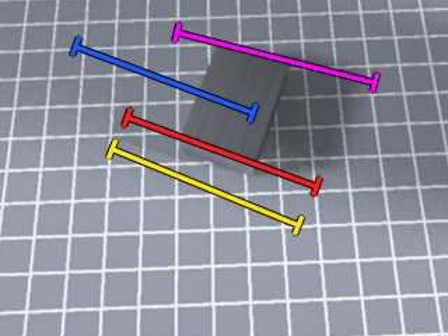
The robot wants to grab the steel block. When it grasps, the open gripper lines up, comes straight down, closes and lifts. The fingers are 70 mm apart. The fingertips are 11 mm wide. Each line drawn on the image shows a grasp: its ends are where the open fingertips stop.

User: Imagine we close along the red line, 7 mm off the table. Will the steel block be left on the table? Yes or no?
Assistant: No
